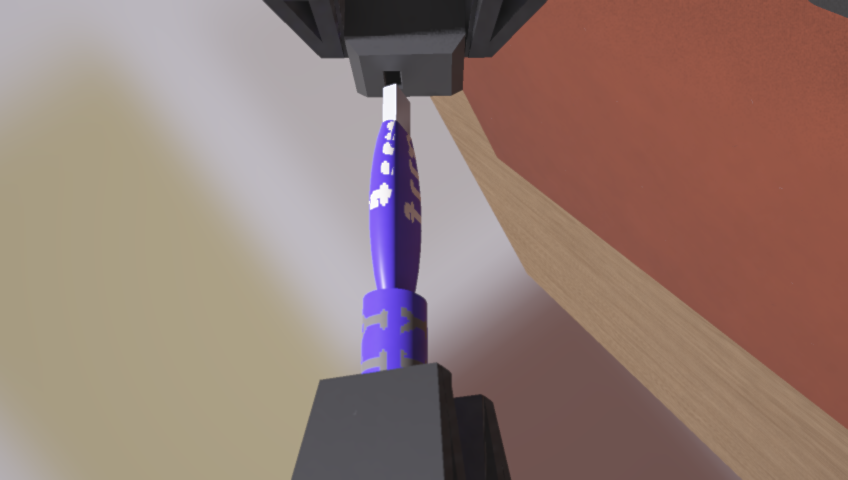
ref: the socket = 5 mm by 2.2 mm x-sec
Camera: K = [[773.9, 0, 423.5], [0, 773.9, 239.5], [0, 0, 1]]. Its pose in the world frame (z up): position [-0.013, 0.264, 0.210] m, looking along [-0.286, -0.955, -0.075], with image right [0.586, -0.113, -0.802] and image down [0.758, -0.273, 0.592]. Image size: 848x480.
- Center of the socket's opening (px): (393, 80)
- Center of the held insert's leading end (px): (397, 94)
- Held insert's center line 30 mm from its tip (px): (395, 287)
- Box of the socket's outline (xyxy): [384, 71, 401, 88]
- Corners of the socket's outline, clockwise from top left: (384, 71), (399, 71), (401, 88), (386, 88)
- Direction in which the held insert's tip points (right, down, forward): [-0.01, -0.89, 0.46]
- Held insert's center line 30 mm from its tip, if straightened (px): (397, 300)
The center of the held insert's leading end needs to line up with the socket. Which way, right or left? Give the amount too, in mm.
Left, 0.6 mm
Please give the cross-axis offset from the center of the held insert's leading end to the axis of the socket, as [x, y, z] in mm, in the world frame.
[-0.3, 1.0, 0.4]
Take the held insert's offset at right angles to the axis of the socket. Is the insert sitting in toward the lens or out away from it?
out
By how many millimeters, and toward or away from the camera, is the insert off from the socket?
0.9 mm away from the camera.
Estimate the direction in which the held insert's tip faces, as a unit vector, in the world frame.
[-0.81, -0.19, -0.55]
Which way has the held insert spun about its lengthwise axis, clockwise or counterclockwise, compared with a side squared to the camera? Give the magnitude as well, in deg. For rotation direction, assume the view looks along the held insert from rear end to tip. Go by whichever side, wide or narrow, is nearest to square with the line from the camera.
Counterclockwise, 26°
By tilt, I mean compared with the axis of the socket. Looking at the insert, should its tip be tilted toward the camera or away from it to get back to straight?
toward
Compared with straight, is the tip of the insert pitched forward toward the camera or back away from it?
The tip is pitched back away from the camera.
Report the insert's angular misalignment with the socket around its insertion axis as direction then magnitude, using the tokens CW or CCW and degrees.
CCW 23
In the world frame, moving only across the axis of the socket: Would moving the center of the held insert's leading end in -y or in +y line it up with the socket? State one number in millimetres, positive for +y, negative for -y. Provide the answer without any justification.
1.0
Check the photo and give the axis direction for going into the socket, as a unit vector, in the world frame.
[-0.81, 0.00, -0.58]
